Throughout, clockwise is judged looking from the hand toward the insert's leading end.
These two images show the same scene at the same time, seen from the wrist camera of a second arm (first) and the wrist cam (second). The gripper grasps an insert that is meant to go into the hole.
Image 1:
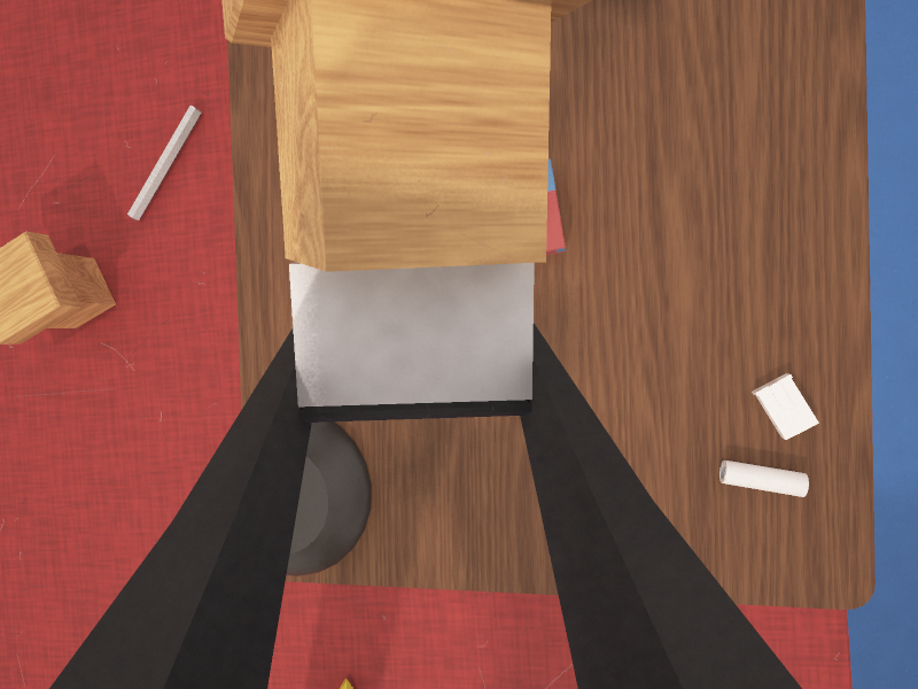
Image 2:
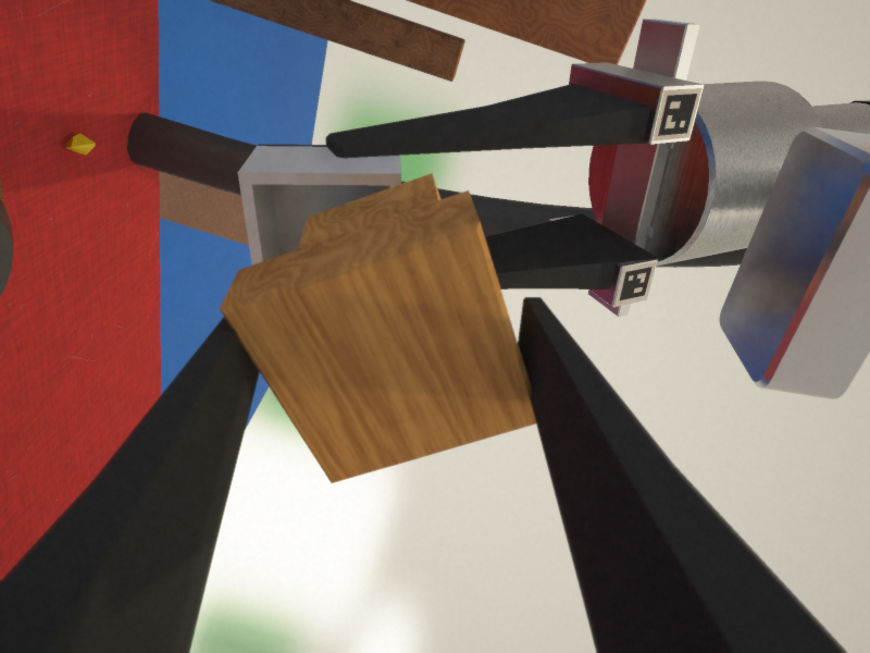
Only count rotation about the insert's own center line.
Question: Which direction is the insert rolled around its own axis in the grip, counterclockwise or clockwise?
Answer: Counterclockwise
